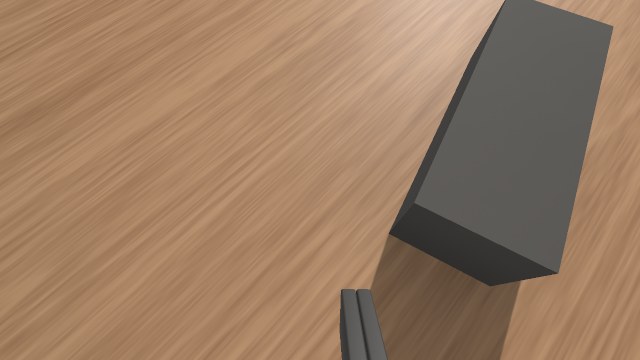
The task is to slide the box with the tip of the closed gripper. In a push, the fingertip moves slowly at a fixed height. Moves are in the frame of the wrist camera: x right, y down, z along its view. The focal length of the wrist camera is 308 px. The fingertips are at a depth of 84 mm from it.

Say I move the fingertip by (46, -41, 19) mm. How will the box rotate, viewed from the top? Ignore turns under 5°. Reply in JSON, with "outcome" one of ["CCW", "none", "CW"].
{"outcome": "none"}
